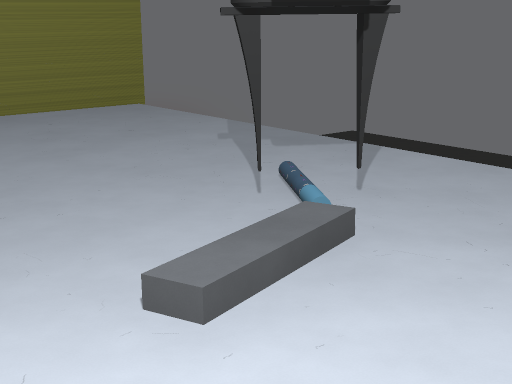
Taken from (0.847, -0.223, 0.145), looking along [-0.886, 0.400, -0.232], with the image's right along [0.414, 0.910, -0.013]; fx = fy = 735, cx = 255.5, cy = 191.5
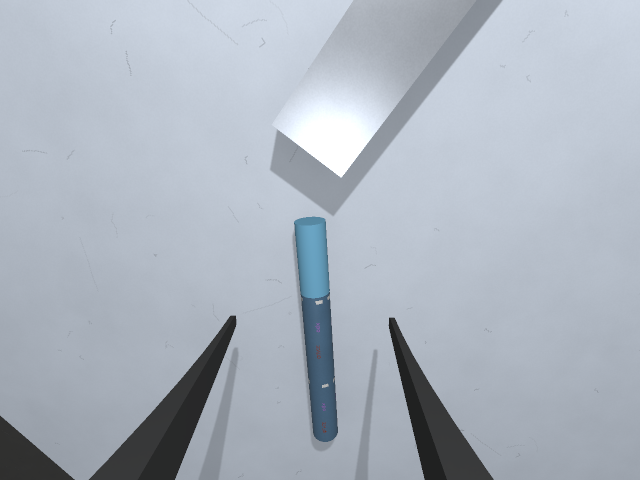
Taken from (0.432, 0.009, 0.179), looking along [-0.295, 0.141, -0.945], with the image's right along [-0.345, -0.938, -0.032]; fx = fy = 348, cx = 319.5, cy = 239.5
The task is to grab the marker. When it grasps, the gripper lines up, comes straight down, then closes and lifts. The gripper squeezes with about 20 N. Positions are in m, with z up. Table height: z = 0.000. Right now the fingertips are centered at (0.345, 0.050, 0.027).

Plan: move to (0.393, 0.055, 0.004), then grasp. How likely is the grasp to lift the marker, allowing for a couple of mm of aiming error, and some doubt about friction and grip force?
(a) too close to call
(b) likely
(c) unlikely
a
